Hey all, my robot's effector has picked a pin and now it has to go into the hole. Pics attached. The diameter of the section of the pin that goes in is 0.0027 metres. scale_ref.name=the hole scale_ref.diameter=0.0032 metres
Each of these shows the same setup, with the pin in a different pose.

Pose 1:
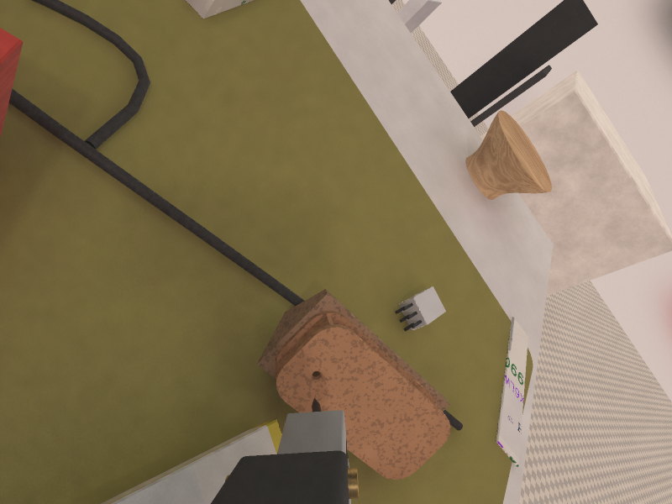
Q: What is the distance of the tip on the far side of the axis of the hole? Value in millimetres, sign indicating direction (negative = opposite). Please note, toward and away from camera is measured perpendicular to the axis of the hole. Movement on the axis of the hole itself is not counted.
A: 2

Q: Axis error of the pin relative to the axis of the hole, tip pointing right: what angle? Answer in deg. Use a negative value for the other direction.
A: 0

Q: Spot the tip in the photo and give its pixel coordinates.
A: [314, 398]

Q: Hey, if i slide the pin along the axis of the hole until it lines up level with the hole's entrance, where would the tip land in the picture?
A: [311, 382]

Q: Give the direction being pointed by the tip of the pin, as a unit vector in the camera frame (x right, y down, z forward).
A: [-0.17, -0.24, 0.96]

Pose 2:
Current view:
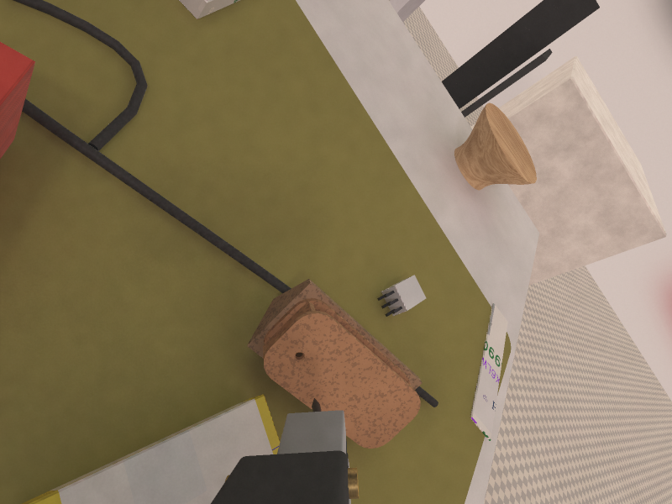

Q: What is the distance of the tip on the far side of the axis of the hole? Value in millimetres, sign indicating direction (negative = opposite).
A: 0

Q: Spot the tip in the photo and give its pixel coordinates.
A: [314, 398]

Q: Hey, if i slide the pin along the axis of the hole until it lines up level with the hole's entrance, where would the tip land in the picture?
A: [306, 354]

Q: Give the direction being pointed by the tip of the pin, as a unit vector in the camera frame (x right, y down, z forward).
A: [-0.17, -0.24, 0.96]

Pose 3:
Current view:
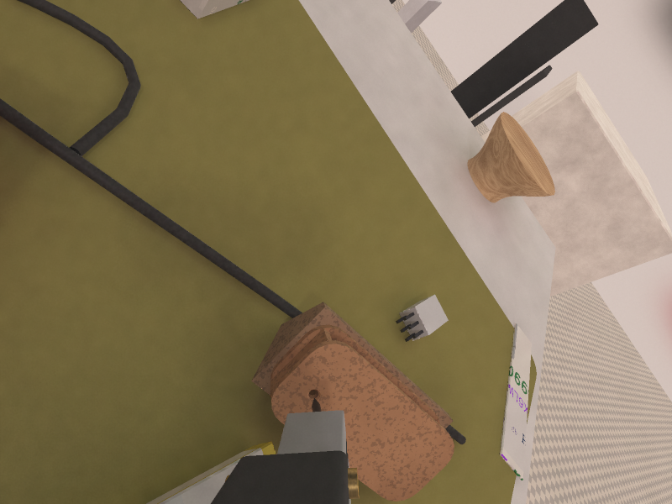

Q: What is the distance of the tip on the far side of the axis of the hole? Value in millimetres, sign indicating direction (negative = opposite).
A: 0

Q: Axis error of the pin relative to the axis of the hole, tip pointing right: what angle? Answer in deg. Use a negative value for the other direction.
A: 0

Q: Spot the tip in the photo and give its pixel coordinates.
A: [314, 398]

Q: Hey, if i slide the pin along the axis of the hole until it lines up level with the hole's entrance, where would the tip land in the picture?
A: [313, 395]

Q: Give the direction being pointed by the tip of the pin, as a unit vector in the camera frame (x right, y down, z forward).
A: [-0.17, -0.24, 0.96]

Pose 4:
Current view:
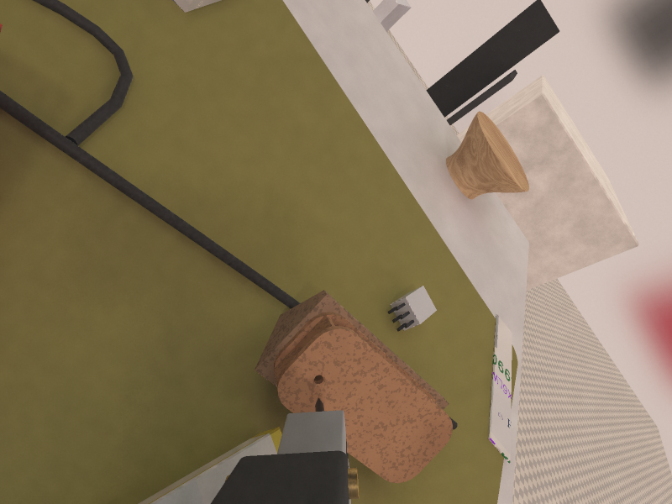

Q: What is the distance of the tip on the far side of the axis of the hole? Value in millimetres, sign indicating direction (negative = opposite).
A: 3

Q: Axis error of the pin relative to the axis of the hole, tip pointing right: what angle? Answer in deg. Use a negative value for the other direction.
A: 7

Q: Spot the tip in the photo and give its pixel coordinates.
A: [318, 398]

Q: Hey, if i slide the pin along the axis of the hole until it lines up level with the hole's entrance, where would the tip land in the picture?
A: [315, 390]

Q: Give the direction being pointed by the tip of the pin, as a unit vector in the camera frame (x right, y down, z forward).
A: [-0.12, -0.25, 0.96]

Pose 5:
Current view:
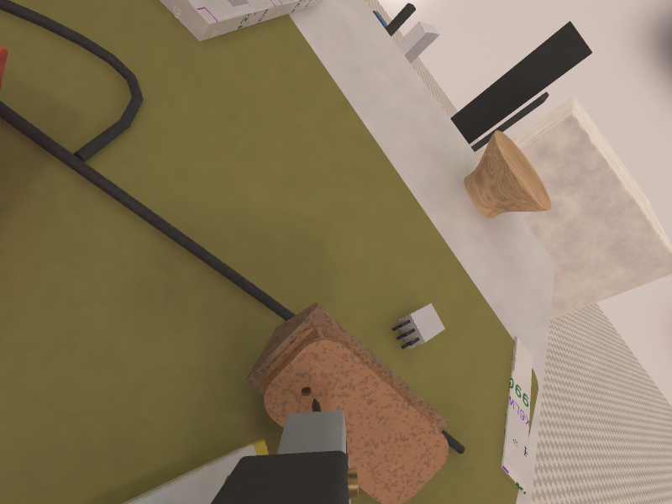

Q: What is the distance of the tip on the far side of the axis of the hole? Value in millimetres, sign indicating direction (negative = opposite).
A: 1

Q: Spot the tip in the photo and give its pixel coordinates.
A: [314, 398]

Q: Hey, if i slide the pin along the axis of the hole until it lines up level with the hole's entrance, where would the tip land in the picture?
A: [313, 393]

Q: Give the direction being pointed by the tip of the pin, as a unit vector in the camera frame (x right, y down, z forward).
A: [-0.17, -0.24, 0.96]

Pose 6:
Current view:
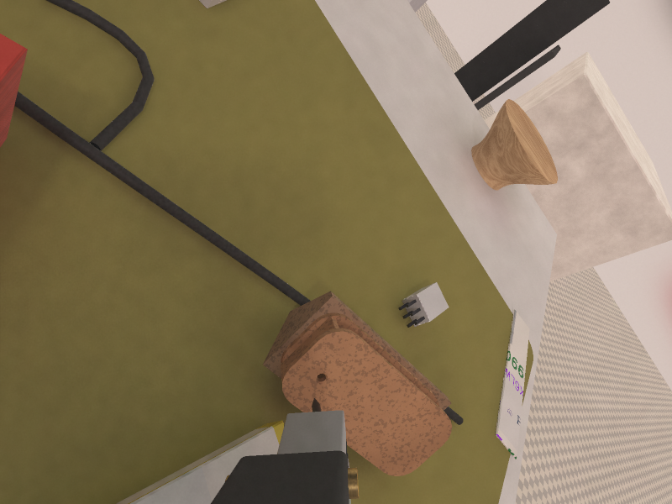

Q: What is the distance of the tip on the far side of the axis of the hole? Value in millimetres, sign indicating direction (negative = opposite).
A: -1

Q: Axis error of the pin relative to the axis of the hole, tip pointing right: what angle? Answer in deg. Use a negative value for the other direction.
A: -1

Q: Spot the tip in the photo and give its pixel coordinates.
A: [314, 398]

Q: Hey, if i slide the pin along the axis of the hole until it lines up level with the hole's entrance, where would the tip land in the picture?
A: [311, 378]

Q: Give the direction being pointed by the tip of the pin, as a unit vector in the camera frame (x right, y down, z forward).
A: [-0.17, -0.24, 0.96]

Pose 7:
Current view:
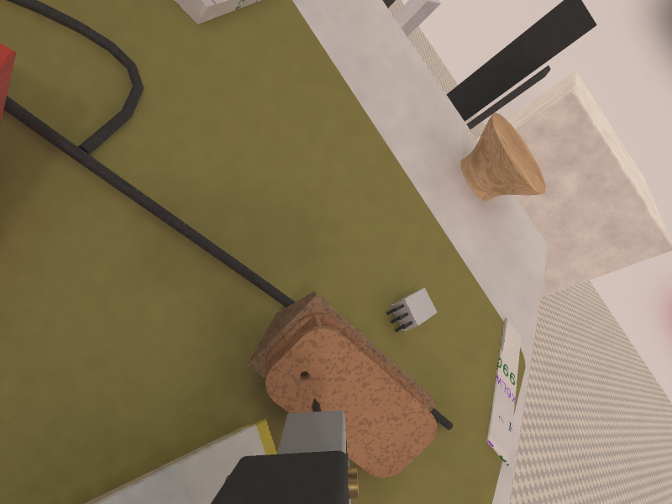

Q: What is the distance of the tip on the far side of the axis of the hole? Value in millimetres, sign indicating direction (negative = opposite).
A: 1

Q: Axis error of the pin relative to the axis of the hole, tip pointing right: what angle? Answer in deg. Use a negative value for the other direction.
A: 0

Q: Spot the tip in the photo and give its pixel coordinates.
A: [314, 398]

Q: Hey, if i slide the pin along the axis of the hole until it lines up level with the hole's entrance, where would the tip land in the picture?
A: [310, 377]

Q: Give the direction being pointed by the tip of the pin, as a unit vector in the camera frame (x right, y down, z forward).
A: [-0.17, -0.24, 0.96]
